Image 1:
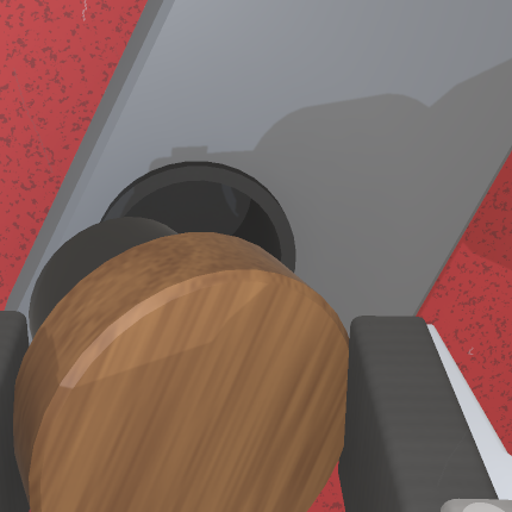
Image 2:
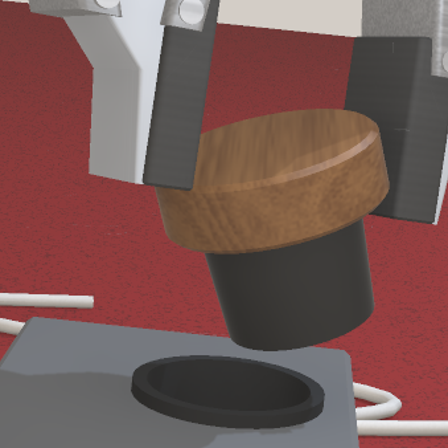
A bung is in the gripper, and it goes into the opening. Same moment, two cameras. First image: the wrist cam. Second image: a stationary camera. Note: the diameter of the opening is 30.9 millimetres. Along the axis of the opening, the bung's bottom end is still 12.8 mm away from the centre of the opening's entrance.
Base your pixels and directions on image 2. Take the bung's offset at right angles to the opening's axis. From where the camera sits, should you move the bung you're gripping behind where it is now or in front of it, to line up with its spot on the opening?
In front
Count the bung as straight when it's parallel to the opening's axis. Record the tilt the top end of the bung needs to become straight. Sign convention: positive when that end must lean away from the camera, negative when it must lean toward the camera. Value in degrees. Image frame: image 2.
9°
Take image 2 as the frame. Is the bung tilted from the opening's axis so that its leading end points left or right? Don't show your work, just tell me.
right
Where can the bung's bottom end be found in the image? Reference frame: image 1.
(117, 300)
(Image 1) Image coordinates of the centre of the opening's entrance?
(195, 262)
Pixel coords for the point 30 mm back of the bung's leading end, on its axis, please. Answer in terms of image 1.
(195, 418)
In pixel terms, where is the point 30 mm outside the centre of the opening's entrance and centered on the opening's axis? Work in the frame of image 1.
(213, 365)
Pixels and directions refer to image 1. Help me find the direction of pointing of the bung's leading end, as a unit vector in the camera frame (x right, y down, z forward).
[-0.41, -0.21, 0.89]
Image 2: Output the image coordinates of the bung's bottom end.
(301, 317)
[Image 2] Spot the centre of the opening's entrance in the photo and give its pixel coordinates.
(228, 383)
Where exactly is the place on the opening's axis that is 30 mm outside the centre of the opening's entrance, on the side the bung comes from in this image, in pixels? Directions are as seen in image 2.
(245, 227)
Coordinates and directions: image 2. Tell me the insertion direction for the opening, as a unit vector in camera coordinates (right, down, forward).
[-0.11, 0.97, 0.20]
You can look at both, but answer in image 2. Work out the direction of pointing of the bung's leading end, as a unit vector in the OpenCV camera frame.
[0.19, 0.92, 0.34]
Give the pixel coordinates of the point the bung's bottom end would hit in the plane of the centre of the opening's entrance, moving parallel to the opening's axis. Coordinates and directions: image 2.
(294, 382)
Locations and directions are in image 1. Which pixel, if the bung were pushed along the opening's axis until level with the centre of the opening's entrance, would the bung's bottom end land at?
(119, 263)
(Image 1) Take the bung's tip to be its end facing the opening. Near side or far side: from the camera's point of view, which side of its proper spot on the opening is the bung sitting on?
Near side
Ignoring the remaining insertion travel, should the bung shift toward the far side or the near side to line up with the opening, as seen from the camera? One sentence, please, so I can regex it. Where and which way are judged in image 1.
It should shift toward the far side.
